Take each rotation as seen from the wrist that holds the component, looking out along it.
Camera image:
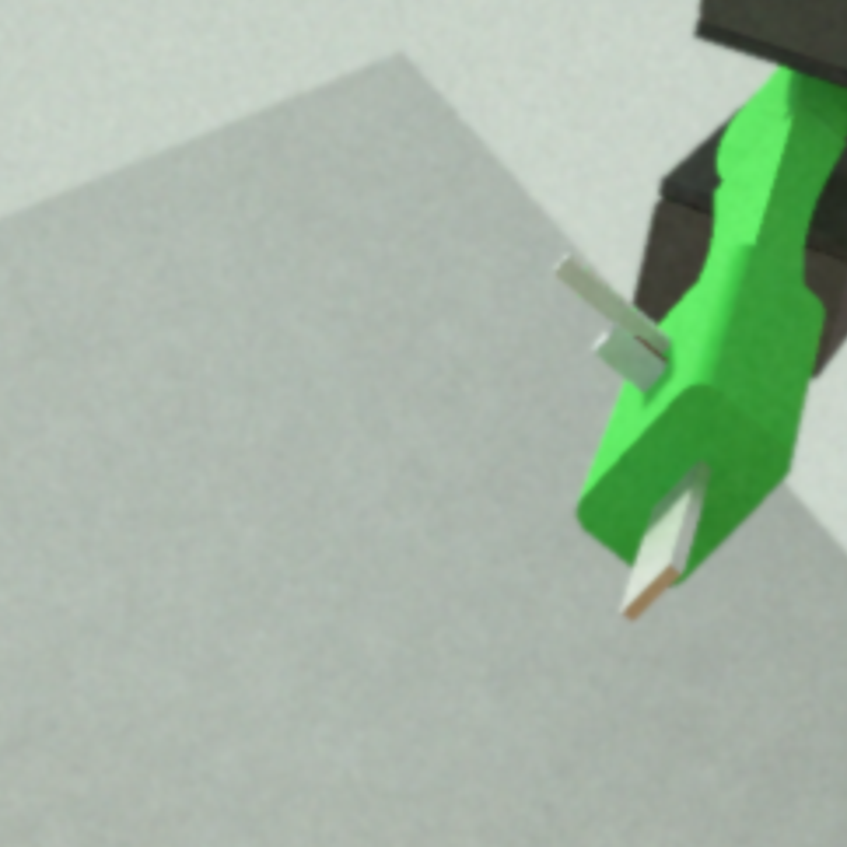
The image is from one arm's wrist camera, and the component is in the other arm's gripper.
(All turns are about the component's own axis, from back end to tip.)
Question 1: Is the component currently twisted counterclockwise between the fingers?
yes

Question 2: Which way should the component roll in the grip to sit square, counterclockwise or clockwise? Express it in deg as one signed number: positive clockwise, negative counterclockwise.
+27
